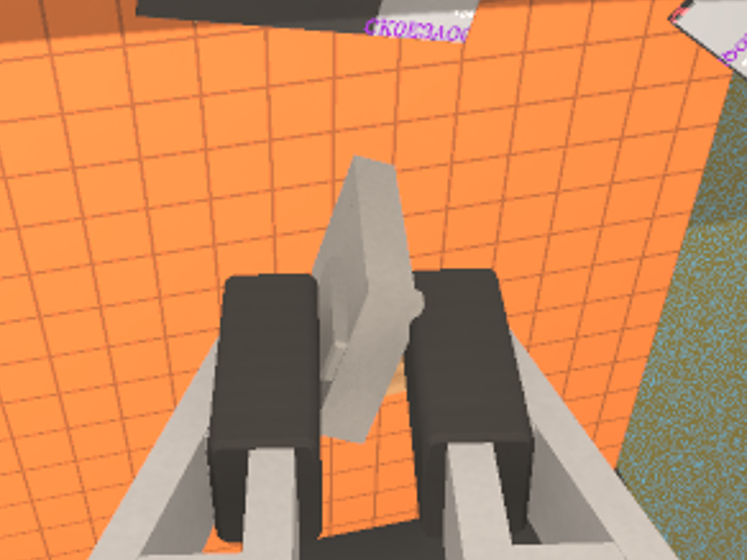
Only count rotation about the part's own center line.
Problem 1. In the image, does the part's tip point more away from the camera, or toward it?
away
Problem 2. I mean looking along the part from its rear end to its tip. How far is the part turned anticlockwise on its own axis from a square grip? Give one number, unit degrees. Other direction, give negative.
-19
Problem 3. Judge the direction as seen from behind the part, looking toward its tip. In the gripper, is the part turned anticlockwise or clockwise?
clockwise
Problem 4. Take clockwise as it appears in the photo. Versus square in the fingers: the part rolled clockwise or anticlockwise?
clockwise
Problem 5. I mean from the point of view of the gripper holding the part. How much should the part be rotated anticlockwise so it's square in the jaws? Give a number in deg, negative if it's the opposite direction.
19
